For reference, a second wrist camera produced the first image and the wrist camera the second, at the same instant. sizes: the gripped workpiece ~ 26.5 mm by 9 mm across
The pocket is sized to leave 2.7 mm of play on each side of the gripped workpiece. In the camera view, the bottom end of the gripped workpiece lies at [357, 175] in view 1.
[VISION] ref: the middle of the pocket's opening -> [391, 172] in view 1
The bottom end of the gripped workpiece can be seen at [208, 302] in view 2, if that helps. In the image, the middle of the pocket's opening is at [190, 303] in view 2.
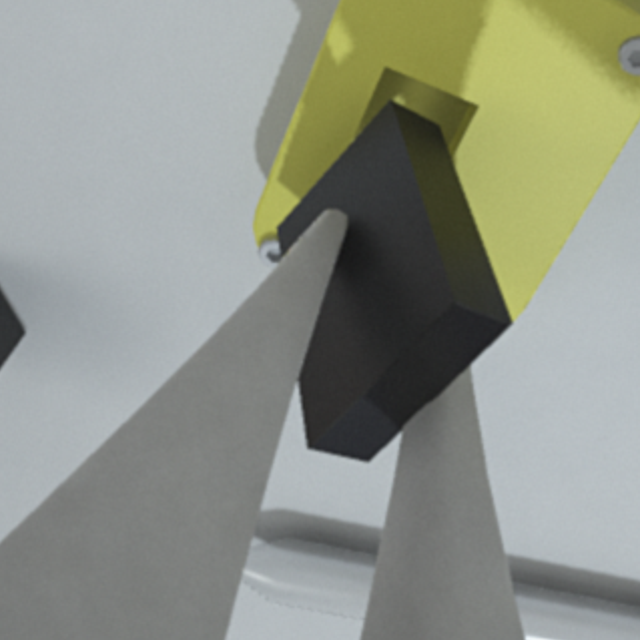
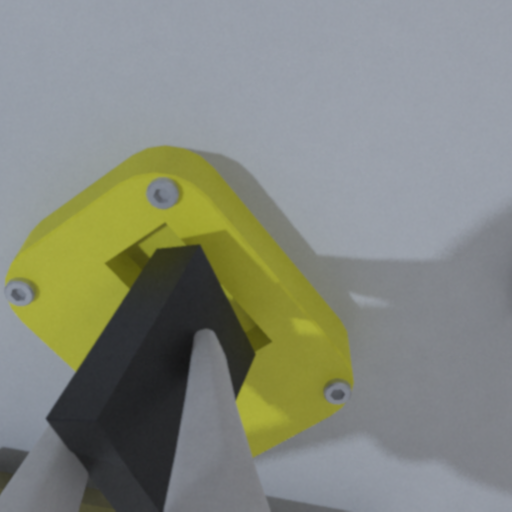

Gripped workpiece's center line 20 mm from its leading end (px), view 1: [382, 277]
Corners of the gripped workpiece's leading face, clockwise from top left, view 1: [390, 97], [439, 123], [326, 246], [276, 226]
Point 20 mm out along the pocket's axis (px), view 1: [369, 256]
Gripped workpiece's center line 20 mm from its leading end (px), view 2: [163, 387]
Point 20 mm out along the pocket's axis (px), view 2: [177, 372]
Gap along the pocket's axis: 3.7 mm
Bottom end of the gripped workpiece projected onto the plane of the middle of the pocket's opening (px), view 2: [210, 290]
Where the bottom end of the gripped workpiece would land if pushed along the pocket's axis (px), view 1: [361, 161]

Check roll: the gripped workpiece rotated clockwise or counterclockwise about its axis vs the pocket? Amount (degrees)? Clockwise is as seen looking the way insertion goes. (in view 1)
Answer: 17 degrees clockwise

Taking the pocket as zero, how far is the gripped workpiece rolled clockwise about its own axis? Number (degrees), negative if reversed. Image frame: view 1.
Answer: 17

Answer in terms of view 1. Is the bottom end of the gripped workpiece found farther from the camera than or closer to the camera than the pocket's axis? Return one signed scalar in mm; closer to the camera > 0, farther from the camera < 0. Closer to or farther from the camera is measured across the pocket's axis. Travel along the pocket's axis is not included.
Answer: 0.5

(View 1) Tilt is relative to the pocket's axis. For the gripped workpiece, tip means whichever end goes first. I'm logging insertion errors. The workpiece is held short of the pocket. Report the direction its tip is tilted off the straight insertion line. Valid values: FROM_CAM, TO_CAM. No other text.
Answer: TO_CAM

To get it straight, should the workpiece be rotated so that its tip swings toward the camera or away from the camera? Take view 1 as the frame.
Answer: Away from the camera

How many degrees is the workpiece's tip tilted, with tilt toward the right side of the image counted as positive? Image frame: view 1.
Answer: -20°

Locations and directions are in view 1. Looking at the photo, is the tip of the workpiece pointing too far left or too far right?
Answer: It's pointing too far left.

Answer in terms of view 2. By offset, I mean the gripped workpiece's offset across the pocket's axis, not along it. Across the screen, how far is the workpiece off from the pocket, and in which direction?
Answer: 3.1 mm to the right

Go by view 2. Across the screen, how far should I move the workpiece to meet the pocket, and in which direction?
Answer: 3.1 mm to the left

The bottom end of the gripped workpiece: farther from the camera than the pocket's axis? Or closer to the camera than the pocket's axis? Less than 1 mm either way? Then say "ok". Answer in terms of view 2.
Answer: Closer

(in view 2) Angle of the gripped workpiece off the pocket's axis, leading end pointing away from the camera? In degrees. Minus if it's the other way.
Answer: -15
